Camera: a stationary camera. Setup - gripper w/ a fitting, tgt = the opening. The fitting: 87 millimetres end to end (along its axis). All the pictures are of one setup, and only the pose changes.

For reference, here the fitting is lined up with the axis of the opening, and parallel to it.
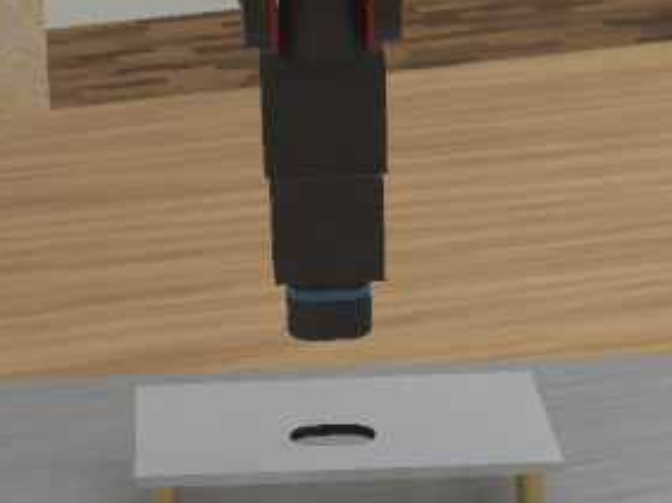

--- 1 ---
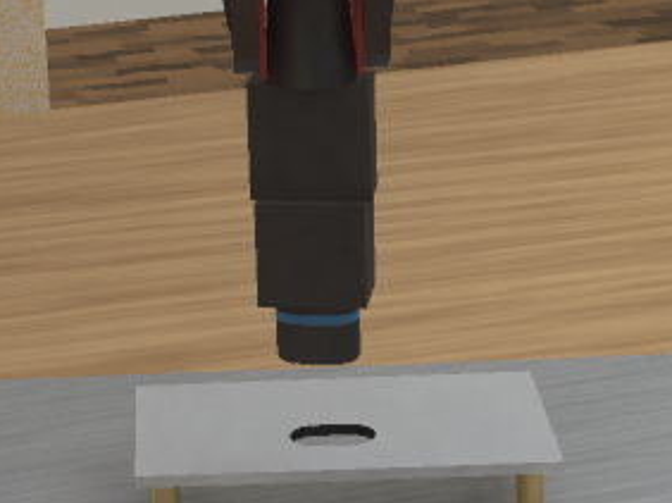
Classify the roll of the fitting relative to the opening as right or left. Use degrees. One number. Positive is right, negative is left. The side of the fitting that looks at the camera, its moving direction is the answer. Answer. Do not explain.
-11
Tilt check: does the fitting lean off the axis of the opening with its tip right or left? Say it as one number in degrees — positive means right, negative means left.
0
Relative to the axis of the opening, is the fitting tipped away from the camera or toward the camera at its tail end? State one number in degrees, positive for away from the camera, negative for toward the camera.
0
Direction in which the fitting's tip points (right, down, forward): [0.07, 0.96, 0.29]

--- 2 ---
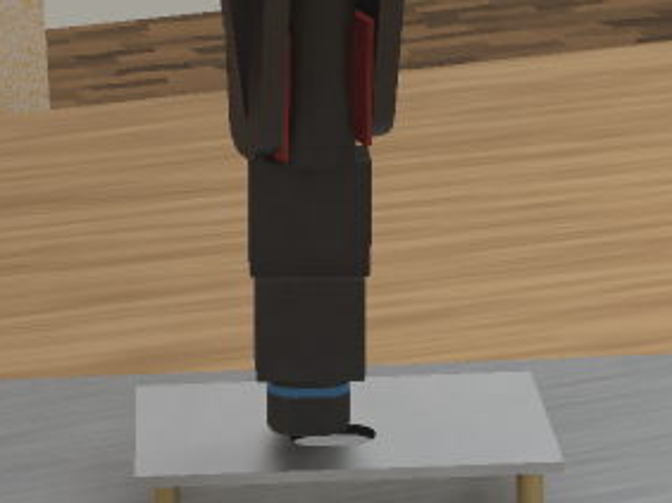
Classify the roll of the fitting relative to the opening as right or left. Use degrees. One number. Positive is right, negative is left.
0
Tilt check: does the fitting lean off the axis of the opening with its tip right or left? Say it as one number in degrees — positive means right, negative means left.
-2
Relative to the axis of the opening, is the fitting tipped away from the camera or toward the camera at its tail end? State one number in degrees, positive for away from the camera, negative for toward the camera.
-1
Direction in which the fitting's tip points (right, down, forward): [0.04, 0.95, 0.31]

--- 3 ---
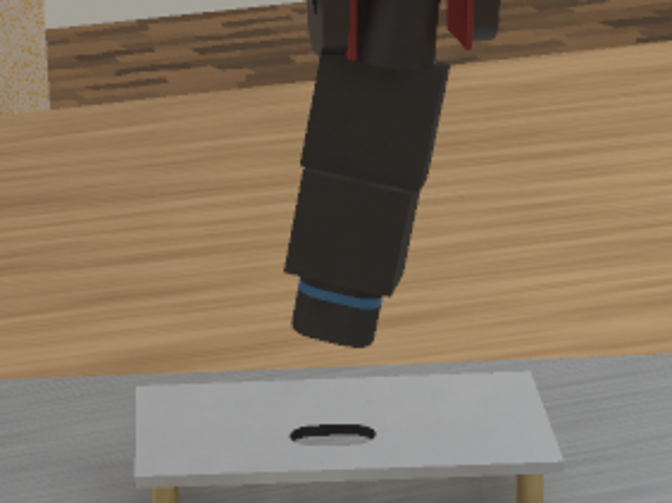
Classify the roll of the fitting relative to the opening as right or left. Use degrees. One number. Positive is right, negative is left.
-14
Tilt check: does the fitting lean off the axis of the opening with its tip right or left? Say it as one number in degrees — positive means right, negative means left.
-12
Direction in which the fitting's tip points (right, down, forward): [-0.14, 0.94, 0.30]

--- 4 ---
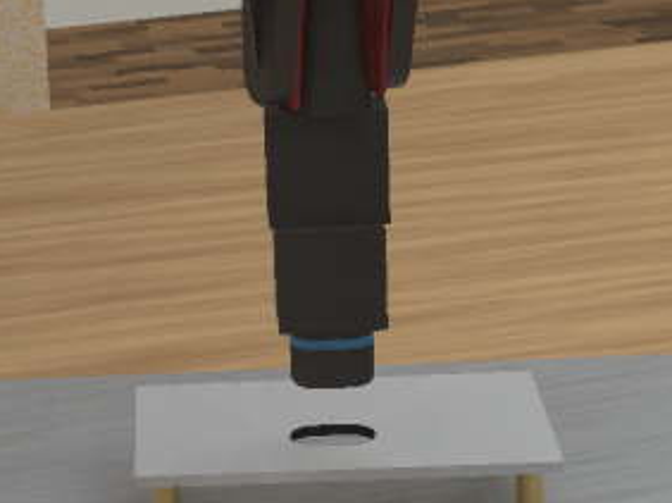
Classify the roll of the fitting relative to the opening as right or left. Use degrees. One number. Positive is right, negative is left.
0
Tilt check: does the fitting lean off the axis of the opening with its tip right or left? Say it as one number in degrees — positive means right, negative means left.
0
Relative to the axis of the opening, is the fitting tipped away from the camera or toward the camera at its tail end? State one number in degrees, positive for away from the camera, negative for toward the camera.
0
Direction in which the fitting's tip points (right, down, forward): [0.07, 0.96, 0.29]

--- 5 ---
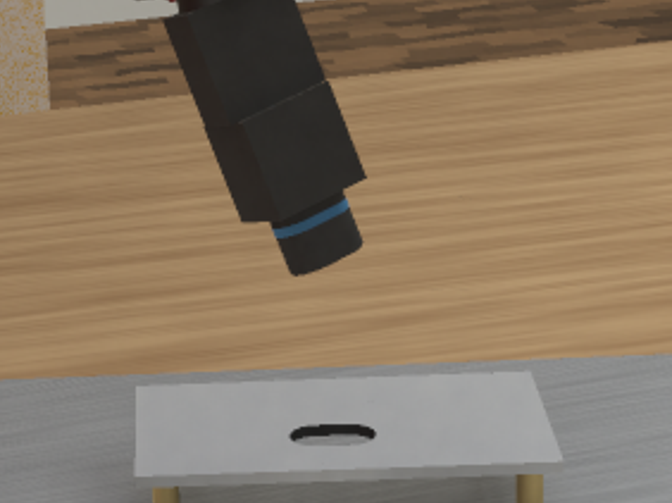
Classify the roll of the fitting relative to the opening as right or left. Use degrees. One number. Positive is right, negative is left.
30
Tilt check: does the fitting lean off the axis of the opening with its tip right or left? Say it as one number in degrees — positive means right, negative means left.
19
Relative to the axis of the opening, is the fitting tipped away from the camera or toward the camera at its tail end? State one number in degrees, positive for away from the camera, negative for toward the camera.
7
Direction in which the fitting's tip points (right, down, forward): [0.38, 0.92, 0.12]

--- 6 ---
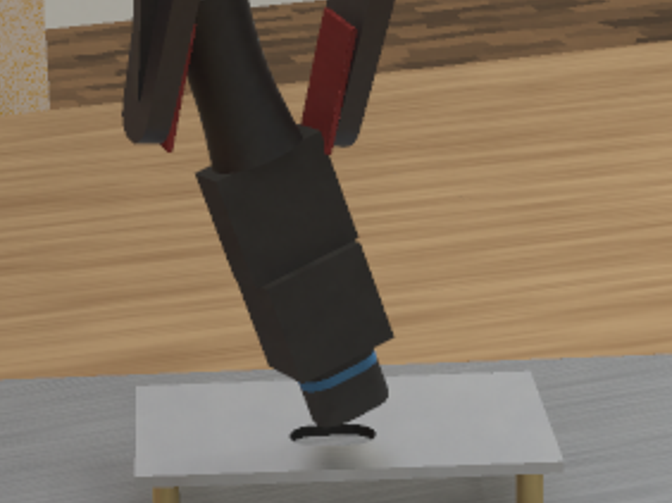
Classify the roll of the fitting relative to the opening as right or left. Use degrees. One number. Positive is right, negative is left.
23
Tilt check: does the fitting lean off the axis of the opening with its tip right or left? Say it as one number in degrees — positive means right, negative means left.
17
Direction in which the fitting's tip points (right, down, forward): [0.36, 0.89, 0.27]

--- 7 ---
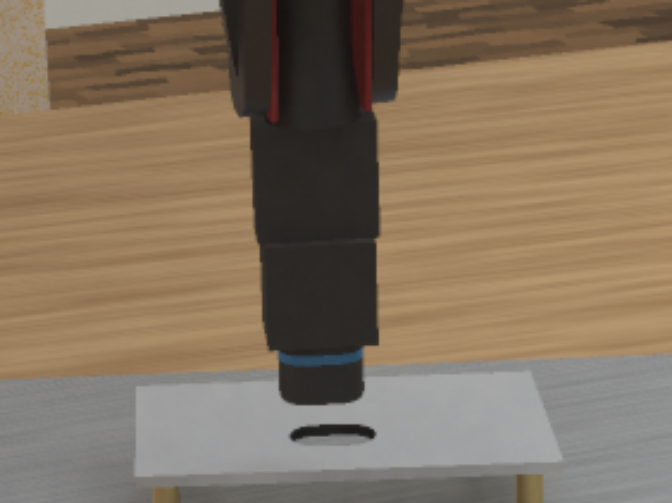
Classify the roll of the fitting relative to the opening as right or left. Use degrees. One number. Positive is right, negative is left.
2
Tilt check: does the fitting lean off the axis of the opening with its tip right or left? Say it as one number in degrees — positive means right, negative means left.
0
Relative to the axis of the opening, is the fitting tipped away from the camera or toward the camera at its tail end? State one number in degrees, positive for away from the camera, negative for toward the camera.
0
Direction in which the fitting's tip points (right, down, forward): [0.07, 0.96, 0.29]
